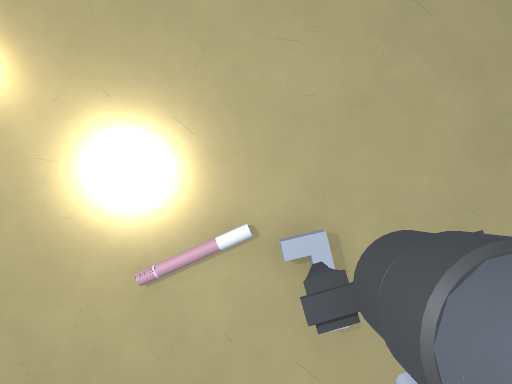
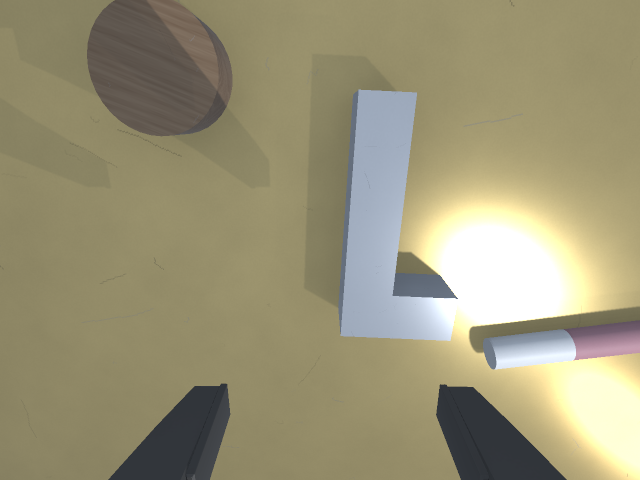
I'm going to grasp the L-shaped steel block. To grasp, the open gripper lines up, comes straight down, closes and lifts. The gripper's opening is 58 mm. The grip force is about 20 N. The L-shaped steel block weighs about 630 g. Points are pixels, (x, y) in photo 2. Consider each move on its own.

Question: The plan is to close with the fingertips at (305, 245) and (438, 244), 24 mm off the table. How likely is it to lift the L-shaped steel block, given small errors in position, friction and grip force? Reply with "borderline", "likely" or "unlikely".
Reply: borderline

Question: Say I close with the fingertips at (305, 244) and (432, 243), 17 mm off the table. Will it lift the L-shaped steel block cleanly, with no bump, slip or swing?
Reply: Yes.

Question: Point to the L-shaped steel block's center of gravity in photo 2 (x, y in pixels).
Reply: (380, 239)

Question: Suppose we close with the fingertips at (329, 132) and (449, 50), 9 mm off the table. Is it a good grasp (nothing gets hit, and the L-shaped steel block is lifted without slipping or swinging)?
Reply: No

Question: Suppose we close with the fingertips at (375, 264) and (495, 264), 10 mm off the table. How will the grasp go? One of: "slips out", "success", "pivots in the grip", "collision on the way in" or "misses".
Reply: collision on the way in

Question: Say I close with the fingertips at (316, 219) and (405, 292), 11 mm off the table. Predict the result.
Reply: A finger hits the L-shaped steel block on the way in.

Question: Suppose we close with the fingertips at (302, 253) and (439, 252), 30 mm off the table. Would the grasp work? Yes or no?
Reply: No

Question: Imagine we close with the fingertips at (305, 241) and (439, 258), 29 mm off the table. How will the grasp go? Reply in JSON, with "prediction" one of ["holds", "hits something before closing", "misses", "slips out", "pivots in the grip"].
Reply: {"prediction": "misses"}
